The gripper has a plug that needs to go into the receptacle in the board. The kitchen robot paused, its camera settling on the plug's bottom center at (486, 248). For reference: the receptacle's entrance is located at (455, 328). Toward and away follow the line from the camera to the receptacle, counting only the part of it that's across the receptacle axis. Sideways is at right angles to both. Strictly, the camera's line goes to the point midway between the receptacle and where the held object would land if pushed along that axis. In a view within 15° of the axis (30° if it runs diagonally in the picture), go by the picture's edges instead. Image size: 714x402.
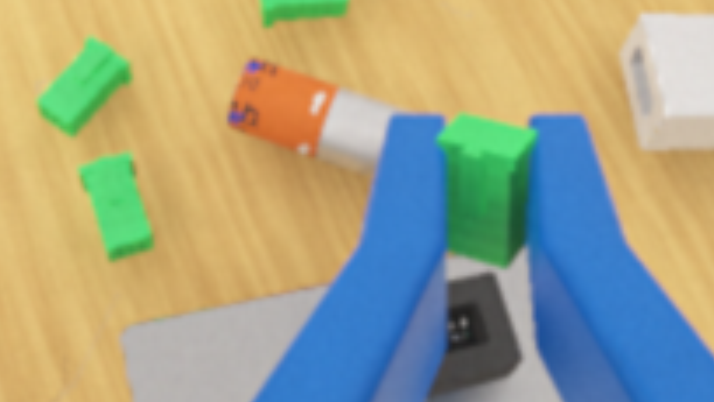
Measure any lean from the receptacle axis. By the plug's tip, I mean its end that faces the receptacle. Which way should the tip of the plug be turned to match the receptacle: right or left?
Left

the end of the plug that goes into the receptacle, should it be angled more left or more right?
left

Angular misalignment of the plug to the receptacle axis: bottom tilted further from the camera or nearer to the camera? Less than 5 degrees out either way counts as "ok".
Nearer

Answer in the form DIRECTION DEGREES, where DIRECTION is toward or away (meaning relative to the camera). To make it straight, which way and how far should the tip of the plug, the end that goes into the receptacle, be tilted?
away 24

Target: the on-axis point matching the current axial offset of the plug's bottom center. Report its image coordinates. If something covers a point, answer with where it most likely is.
(494, 260)

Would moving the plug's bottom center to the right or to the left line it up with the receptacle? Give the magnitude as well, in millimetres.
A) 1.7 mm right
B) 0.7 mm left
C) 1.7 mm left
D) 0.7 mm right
A

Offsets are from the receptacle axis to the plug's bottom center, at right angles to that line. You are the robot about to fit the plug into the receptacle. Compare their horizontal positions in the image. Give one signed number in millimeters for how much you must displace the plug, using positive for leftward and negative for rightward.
-1.7 mm

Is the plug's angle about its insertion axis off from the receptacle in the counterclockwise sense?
No.

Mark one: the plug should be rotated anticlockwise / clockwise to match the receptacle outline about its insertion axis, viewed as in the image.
anticlockwise

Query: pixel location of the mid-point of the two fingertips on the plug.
(486, 170)

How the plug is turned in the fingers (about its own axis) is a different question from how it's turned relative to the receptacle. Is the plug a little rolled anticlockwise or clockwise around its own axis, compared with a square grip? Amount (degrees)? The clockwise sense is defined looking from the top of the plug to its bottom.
Clockwise, 27 degrees

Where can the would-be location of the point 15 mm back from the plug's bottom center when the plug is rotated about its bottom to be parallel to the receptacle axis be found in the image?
(512, 201)

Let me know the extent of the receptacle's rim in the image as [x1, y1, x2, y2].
[419, 300, 490, 356]

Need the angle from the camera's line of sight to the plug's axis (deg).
53 degrees

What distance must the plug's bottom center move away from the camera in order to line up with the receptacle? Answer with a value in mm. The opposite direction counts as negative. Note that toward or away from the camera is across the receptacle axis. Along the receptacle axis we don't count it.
-0.9

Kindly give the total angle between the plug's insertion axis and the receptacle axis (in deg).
32 degrees
